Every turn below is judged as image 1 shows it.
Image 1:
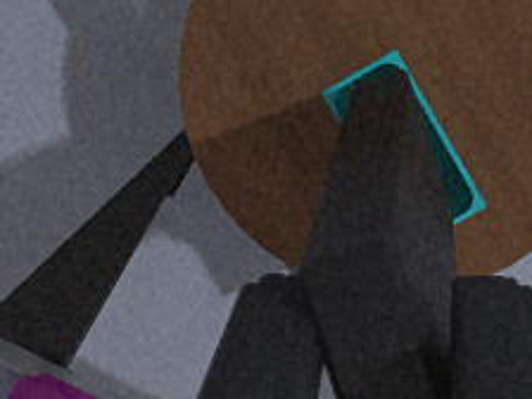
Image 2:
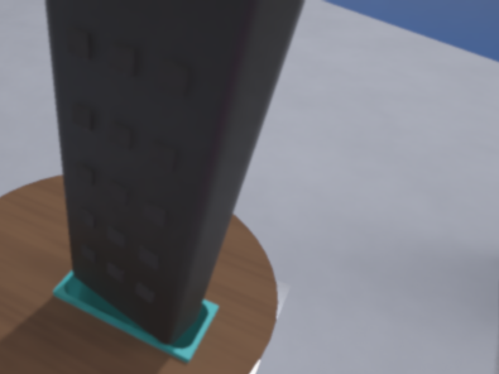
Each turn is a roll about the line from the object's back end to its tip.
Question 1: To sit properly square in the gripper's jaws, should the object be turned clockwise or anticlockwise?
clockwise
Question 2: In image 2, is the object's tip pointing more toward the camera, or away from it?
away
